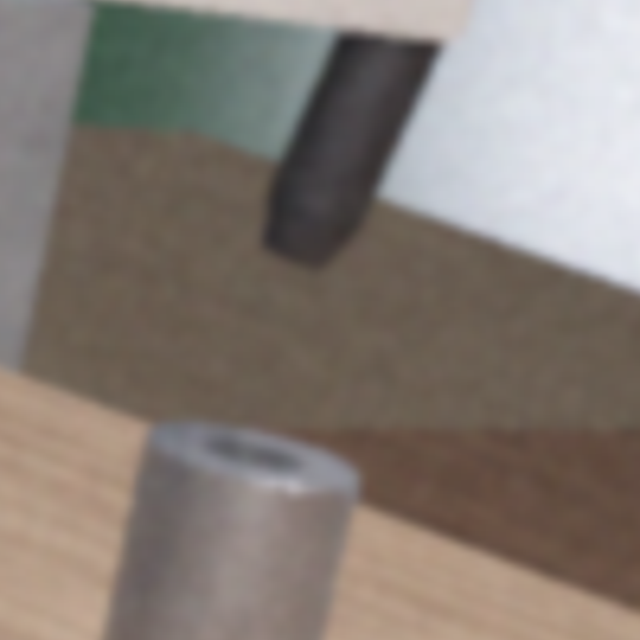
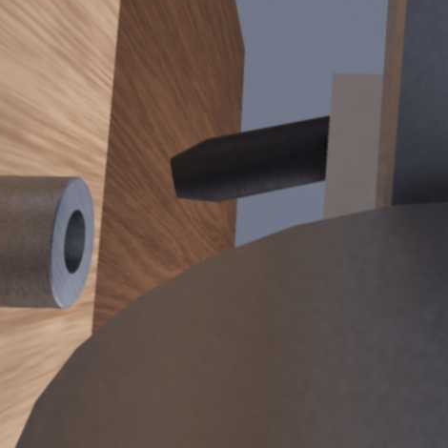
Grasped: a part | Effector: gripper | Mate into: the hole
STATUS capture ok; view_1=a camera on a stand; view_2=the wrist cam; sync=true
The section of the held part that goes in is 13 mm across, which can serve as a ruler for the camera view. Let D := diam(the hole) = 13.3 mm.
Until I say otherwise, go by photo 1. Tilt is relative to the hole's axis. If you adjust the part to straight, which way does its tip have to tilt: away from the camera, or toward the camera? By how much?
Away from the camera, 7.4 degrees
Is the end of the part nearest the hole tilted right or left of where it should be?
left
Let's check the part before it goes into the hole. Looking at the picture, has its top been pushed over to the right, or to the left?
Right
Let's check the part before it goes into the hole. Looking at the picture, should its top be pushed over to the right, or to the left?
Left
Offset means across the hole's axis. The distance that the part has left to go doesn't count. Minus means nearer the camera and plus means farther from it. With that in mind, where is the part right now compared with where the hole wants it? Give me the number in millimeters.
+15.9 mm
